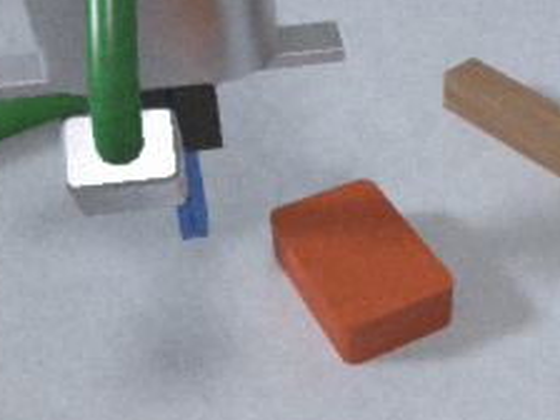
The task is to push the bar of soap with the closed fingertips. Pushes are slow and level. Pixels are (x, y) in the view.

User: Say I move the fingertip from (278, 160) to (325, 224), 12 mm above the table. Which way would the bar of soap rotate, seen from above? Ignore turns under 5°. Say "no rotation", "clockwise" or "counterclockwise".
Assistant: no rotation

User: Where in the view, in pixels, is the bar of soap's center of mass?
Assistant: (359, 265)

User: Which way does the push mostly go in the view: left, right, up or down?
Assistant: down
